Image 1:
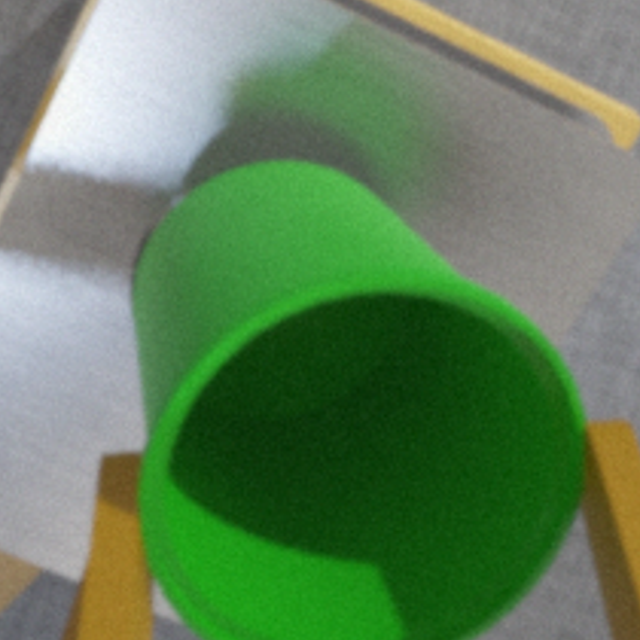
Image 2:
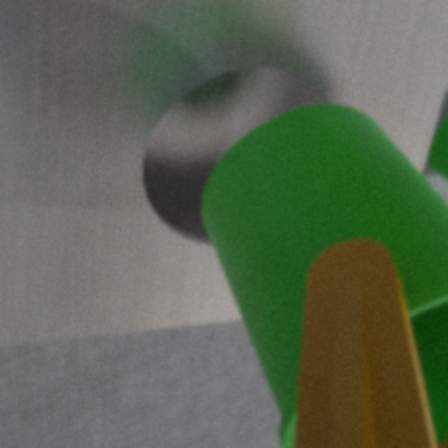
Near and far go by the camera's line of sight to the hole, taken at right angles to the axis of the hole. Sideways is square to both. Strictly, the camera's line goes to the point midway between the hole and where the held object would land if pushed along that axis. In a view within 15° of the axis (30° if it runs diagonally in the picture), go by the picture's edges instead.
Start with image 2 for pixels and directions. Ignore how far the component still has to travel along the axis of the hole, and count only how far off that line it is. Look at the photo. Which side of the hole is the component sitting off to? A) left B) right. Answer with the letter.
B

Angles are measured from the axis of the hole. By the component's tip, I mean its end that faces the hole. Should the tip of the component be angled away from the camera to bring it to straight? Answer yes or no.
yes

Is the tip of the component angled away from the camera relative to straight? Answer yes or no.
no

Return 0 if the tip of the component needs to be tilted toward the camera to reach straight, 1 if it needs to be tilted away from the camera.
1
